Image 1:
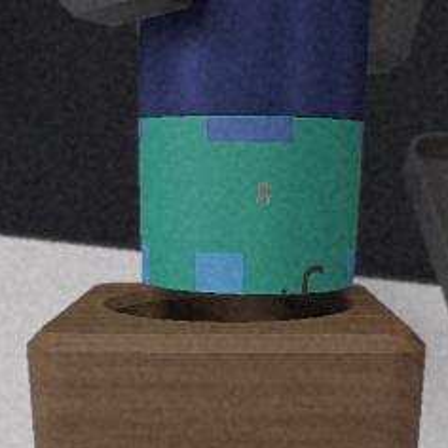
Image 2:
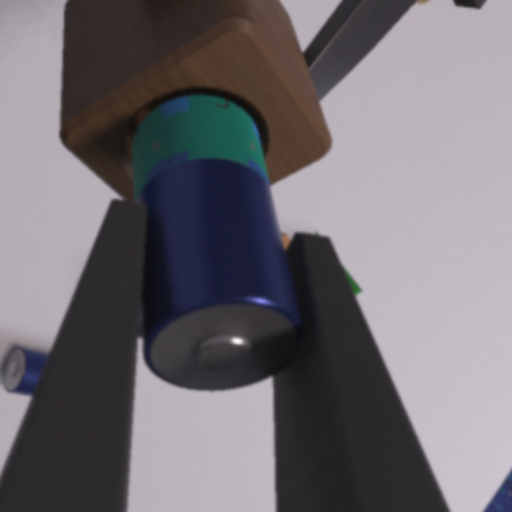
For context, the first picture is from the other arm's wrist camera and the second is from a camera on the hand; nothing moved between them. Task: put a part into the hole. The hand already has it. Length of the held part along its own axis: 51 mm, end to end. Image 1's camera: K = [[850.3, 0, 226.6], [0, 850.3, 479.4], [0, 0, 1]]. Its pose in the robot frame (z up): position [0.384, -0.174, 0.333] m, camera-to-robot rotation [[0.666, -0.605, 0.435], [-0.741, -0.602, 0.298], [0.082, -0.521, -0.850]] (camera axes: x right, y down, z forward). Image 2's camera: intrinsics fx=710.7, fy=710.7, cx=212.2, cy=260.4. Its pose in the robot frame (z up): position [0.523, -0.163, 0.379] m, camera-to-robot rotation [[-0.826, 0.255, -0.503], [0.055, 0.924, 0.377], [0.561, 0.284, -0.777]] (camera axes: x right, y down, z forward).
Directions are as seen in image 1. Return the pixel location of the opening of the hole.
(229, 301)

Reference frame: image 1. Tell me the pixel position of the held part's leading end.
(247, 283)

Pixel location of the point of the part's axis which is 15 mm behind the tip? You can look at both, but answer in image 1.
(250, 153)

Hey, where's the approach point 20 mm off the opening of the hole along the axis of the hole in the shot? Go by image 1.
(229, 130)

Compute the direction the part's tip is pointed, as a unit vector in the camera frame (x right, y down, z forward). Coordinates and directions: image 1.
[-0.01, 0.94, 0.34]

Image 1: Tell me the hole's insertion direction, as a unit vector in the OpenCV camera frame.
[0.00, 0.94, 0.34]

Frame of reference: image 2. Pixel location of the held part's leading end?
(195, 147)

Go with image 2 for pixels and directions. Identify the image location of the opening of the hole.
(195, 148)

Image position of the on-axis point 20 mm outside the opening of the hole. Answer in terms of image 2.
(205, 217)

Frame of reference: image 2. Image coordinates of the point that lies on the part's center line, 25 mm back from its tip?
(208, 235)

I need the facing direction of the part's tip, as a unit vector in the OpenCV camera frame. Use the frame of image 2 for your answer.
[-0.11, -0.75, 0.65]

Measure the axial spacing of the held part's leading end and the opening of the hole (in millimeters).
2.4

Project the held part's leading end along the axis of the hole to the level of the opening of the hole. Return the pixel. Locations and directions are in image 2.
(194, 139)

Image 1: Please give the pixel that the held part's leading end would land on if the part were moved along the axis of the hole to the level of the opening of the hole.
(246, 303)

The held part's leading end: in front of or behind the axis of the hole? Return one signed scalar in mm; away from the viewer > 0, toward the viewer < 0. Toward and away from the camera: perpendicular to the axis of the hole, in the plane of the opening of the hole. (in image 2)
-2.5

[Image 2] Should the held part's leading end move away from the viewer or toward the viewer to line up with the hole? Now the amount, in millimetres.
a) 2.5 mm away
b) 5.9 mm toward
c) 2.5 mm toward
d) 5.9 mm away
a

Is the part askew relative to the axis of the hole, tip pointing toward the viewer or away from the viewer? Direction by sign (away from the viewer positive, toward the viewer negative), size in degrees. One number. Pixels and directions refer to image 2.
1

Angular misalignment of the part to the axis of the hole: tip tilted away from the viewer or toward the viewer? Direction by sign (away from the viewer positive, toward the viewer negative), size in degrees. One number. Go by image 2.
1
